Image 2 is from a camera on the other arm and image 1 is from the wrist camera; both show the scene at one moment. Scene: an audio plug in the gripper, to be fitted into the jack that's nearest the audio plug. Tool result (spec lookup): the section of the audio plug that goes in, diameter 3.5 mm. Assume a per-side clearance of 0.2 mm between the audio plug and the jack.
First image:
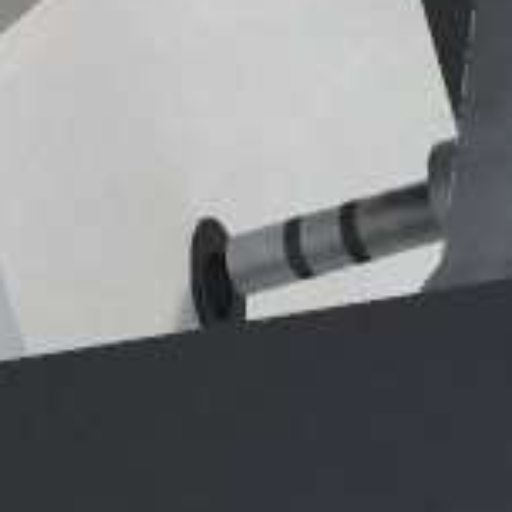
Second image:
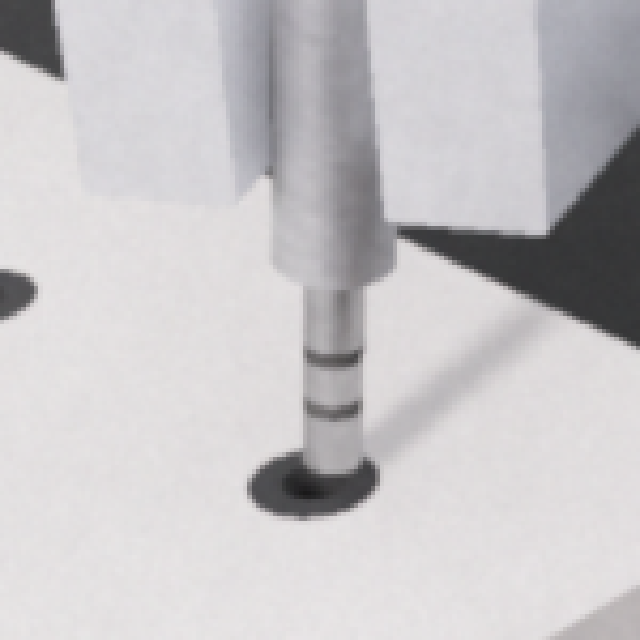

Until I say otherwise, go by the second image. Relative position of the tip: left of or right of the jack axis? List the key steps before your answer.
Tip at (332, 465), jack at (313, 483)
Gap along the axis ≈ 1.4 mm
Pushed straight in, it lands at (334, 485)
Its miss has a component of 20.4 px right
Scale that way ≈ 16.86 px/mm
Offset = 20.4 / 16.86 = 1.2 mm
Answer: right
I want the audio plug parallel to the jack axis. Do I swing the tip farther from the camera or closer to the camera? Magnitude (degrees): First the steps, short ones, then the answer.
If it were straight, the audio plug would be seen about 59° from end-on
It's seen about 56° from end-on
Its tail end leans 59 - 56 = 3° closer to the camera, so its tip points farther from the camera
Answer: 3° closer
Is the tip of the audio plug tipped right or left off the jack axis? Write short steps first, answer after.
Tip at (332, 465)
20 mm back along its center line: (334, 163)
If it were straight, that would be at (295, 157)
The difference has a component of 38.2 px right
At about 18.12 px/mm, that's 38.2 / 18.12 = 2.1 mm
Its tail end leans asin(2.1 / 20) = 6° that way, so its tip points left
Answer: left
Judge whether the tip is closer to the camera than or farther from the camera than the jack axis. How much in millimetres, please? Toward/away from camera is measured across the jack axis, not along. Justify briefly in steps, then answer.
The second image: tip at (332, 465), jack at (313, 483)
The first image: tip at (232, 267), jack at (217, 286)
Let g be the gap along the axis, d the offset away from the second image's camera, and s the offset to the right in the second image
s ≈ 1.2 mm
In the second image it looks 0.9 mm out along the axis: 0.85 g + 0.52 d = 0.9
In the first image it looks -0.9 mm across the axis (down is positive): 0.96 d - 0.27 s = -0.9
Solving: g = 1.4 mm, d = -0.6 mm
Answer: 0.6 mm closer
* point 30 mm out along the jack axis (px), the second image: (255, 11)
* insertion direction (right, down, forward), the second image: [0.05, 0.81, 0.58]
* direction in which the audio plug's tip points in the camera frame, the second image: [-0.06, 0.79, 0.61]
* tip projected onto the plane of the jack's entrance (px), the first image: (208, 272)
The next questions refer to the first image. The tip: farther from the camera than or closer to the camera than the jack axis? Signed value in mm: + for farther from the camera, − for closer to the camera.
-1.0
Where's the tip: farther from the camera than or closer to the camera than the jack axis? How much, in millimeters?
1.0 mm closer
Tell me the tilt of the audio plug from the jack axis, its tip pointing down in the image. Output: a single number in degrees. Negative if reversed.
+4
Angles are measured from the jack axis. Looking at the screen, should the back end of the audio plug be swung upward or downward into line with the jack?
downward
